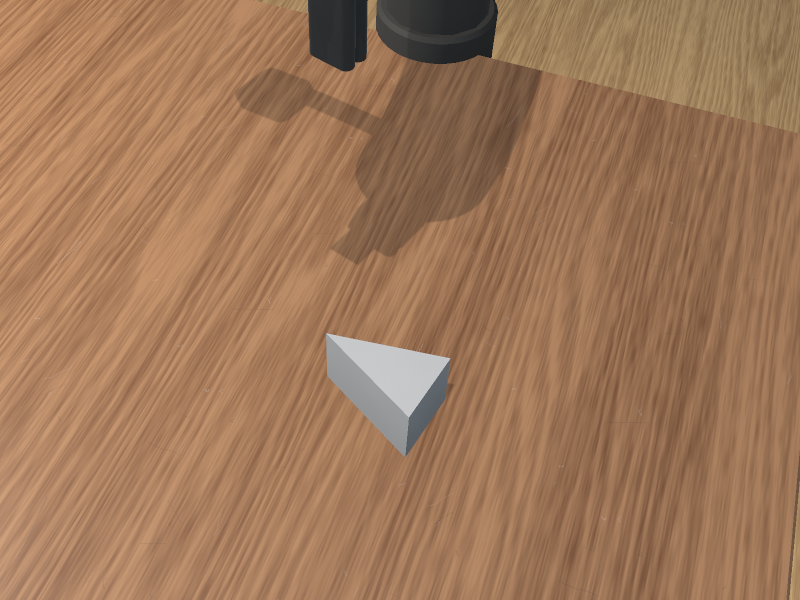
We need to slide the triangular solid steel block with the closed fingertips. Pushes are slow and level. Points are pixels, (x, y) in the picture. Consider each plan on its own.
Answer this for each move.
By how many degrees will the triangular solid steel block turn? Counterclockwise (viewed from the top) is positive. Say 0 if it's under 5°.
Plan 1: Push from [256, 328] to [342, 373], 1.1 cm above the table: 0
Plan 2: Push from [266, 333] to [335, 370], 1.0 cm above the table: 0
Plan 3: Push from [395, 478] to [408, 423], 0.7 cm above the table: 30
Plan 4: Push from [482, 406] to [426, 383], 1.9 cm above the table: 19
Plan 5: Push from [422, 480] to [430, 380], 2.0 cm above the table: 31
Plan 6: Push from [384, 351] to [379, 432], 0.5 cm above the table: 40
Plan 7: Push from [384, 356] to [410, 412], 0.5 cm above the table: -24
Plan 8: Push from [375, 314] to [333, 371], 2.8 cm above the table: 39
